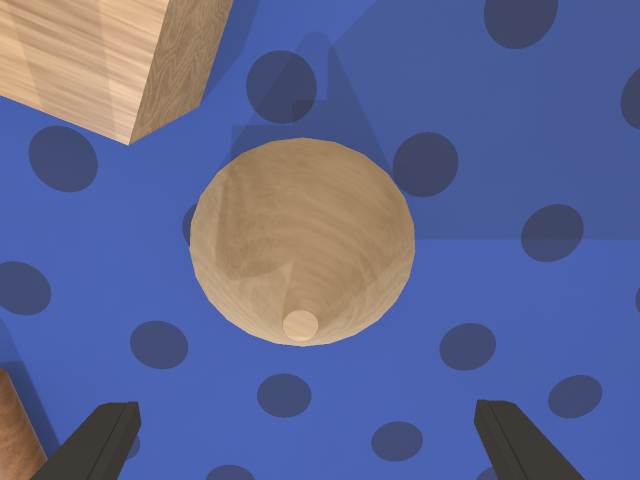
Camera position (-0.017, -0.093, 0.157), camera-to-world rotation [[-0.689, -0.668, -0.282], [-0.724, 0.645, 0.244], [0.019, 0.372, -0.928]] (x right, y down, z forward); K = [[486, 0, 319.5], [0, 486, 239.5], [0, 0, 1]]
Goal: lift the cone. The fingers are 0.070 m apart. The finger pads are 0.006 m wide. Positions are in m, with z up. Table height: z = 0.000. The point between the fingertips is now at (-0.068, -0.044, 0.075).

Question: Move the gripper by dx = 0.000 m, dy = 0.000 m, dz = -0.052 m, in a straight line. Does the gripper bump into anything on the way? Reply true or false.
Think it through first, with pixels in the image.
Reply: Path of the gripper's tip: (308, 411) to (309, 292)
Height above the table: 0.075 m to 0.023 m
Nothing is in the way.
Answer: false
